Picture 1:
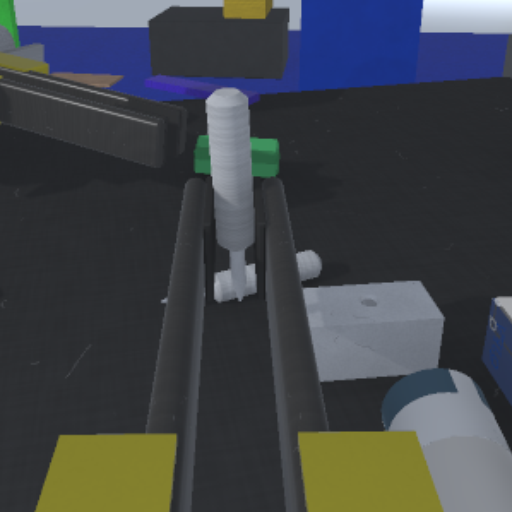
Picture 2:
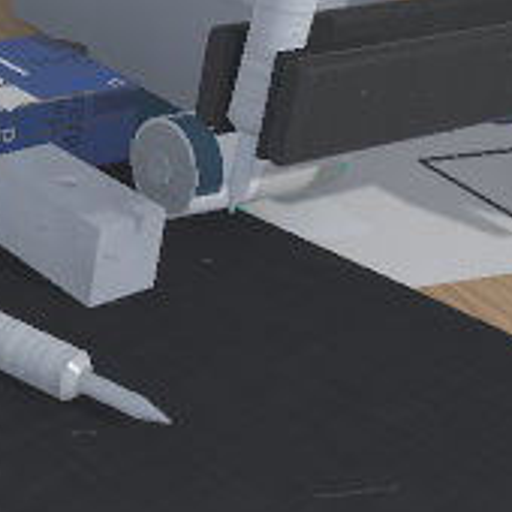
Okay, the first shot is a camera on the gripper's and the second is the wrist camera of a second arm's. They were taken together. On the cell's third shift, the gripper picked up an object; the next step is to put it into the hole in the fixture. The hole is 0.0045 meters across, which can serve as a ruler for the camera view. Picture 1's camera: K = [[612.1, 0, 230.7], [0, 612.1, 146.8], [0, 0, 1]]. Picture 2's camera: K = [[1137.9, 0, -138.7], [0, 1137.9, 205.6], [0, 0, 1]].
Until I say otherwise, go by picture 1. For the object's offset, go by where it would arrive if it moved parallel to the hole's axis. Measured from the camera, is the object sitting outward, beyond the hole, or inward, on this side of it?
Inward
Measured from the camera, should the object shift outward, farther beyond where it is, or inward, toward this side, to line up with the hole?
Outward
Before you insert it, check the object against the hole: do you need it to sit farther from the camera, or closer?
Farther
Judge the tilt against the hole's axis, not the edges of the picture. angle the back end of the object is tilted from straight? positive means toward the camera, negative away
+2.2°
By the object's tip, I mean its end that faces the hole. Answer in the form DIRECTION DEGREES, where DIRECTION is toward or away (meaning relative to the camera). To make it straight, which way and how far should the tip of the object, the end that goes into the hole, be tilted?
toward 2.2
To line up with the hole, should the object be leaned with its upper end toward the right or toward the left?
Its upper end should be leaned toward the right.
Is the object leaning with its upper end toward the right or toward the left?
Its upper end is leaning toward the left.
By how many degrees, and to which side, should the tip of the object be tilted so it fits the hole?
2.4° to the left
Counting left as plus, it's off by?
37.5 mm
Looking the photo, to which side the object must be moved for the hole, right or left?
Right
